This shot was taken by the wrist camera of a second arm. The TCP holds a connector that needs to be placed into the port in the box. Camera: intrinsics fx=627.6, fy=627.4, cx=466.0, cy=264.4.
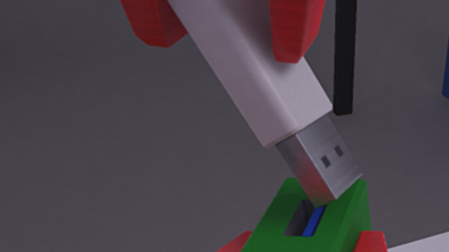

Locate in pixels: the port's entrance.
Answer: (307,216)

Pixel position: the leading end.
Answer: (340,190)

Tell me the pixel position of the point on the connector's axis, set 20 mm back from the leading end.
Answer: (273,83)

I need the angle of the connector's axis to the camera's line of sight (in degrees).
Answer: 82.0 degrees

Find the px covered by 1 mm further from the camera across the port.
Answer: 2.9

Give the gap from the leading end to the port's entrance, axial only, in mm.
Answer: 3 mm

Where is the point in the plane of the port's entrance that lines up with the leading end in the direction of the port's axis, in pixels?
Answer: (342,207)

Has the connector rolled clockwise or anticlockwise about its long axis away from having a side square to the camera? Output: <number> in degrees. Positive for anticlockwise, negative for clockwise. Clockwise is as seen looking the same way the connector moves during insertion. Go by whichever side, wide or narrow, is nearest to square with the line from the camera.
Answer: -31.8

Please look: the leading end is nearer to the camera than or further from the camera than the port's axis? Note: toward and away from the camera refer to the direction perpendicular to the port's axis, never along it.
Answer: Further

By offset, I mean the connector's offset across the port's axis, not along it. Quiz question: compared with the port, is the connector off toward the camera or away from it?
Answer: Away from it

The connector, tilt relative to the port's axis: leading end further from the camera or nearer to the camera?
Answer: Nearer

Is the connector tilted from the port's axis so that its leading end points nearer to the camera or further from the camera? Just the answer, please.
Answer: Nearer

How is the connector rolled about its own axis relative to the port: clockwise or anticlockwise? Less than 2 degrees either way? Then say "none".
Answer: Clockwise

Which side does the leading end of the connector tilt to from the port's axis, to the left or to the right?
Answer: Right
